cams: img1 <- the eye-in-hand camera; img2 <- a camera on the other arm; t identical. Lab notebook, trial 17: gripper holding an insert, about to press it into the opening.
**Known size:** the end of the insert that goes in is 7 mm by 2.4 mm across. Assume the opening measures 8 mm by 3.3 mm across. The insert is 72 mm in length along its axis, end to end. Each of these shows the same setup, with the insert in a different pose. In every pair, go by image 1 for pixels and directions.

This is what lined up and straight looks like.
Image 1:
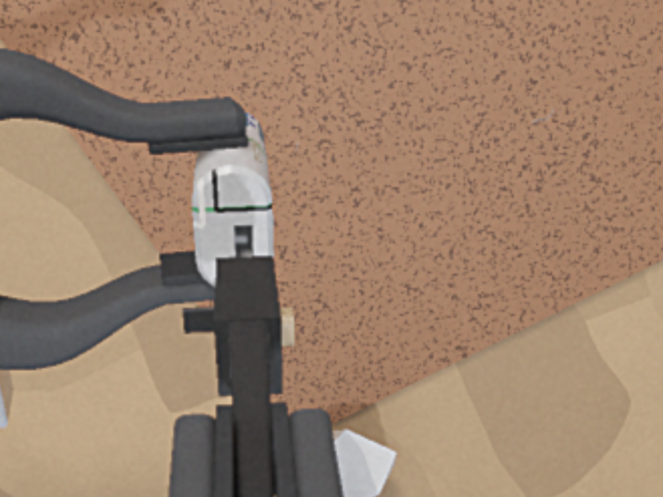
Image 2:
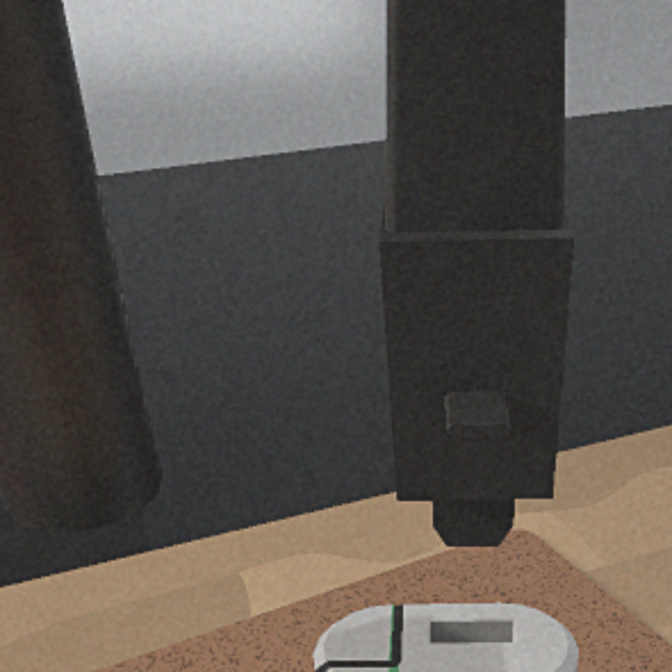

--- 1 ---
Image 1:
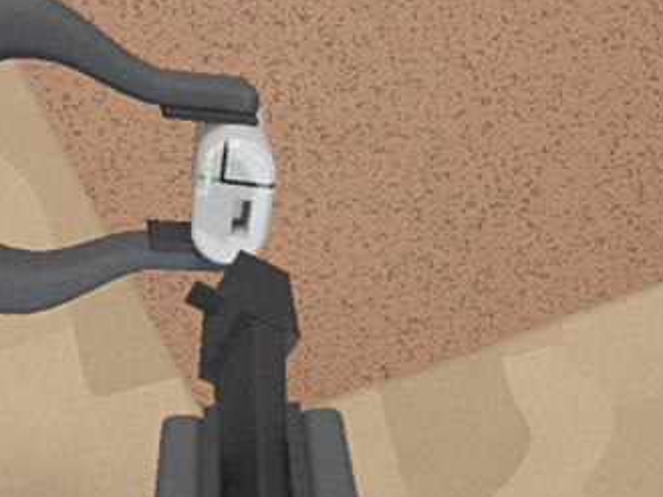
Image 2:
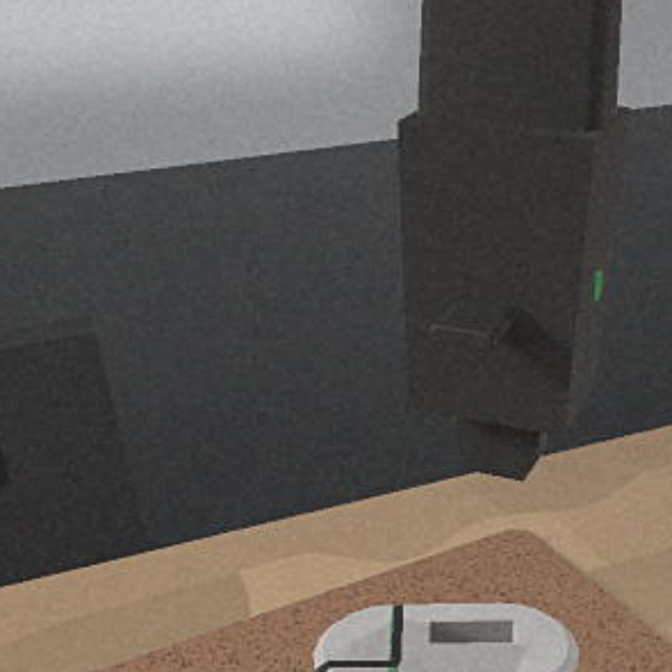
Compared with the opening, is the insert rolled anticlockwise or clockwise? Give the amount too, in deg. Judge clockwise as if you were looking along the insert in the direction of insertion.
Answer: Clockwise, 22 degrees
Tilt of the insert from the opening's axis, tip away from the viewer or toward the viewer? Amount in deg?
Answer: Toward, 1 degree
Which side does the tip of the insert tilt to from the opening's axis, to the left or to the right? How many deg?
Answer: Right, 2 degrees
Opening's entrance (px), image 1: [241, 219]
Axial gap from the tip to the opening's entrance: 17.1 mm
